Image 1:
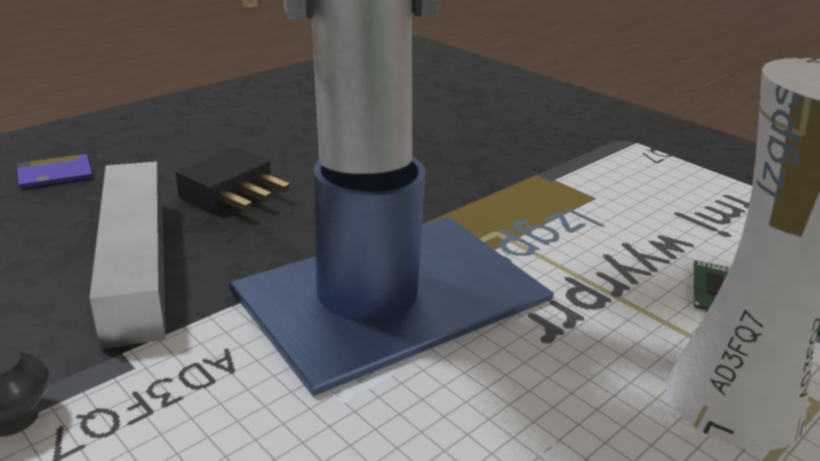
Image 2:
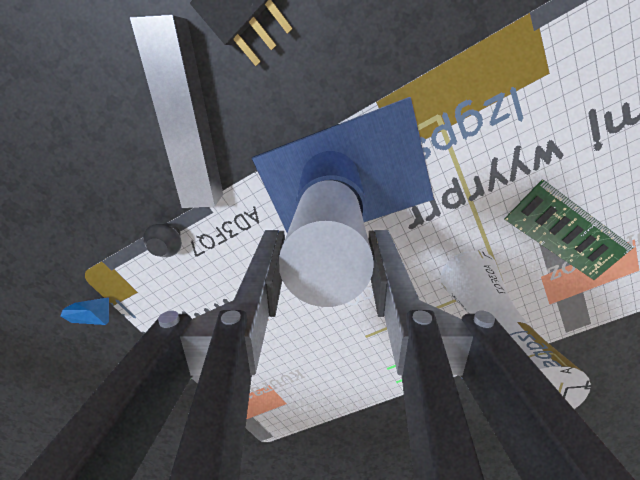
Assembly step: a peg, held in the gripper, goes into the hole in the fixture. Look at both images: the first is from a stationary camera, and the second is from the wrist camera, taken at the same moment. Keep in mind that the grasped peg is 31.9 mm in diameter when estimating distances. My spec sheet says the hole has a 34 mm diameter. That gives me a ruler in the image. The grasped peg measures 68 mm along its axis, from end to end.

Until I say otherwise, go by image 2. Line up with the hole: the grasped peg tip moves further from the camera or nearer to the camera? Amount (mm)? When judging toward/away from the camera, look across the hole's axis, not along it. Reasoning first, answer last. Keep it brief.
Image 2: tip at (328, 211), hole at (331, 210)
Image 1: tip at (366, 158), hole at (369, 169)
Let g be the gap along the axis, d the offset away from image 2's camera, and s the offset to the right in image 2
s ≈ -1.2 mm
In image 2 it looks 0.2 mm out along the axis: 0.39 g + 0.92 d + 0.01 s = 0.2
In image 1 it looks 3.8 mm out along the axis: 0.9 g - 0.42 d + 0.1 s = 3.8
Solving: g = 3.7 mm, d = -1.3 mm
Answer: 1.3 mm further
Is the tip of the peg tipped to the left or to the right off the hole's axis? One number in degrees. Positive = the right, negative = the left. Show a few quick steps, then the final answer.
Tip at (328, 211)
50 mm back along its center line: (327, 246)
If it were straight, that would be at (329, 261)
The difference has a component of 2.3 px to the left
At about 2.56 px/mm, that's 2.3 / 2.56 = 0.9 mm
Its back end leans asin(0.9 / 50) = 1° that way, so its tip points to the right
Answer: 1
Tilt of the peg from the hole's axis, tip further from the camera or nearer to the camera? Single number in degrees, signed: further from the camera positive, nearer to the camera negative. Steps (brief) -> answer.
If it were straight, the peg would be seen about 23° from end-on
It's seen about 16° from end-on
Its back end leans 23 - 16 = 7° nearer to the camera, so its tip points further from the camera
Answer: 7
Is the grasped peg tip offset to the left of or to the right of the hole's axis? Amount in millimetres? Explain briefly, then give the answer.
Tip at (328, 211), hole at (331, 210)
Gap along the axis ≈ 3.7 mm
Pushed straight in, it lands at (328, 208)
Its miss has a component of 2.2 px to the left
Scale that way ≈ 1.88 px/mm
Offset = 2.2 / 1.88 = 1.2 mm
Answer: 1.2 mm left
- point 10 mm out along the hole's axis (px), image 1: (370, 142)
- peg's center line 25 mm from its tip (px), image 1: (363, 86)
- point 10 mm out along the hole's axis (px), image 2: (331, 218)
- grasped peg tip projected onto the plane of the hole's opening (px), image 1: (365, 168)
